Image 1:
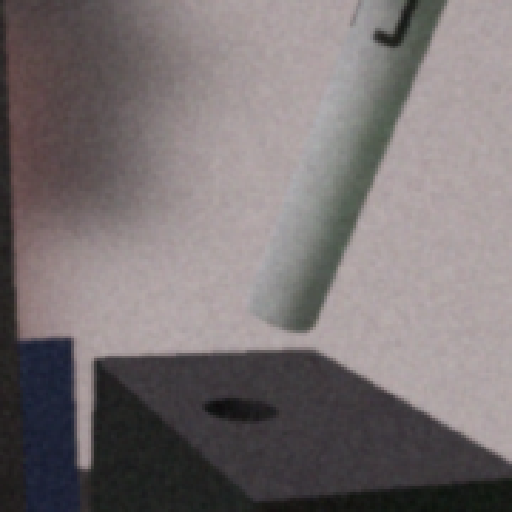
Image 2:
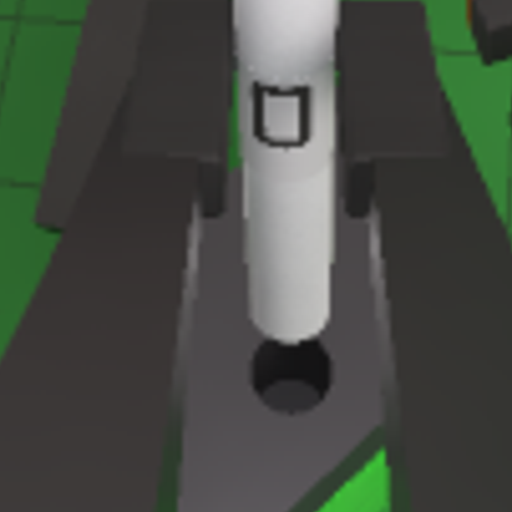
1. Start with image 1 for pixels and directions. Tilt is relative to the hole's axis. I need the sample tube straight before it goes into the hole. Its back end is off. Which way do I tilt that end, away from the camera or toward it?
Away from the camera.
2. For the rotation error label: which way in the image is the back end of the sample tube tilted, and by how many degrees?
Right, 16°
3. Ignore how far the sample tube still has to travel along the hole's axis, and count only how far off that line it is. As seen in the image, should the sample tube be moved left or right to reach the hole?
Left
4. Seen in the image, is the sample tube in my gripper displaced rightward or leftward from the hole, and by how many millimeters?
Rightward, 5 mm
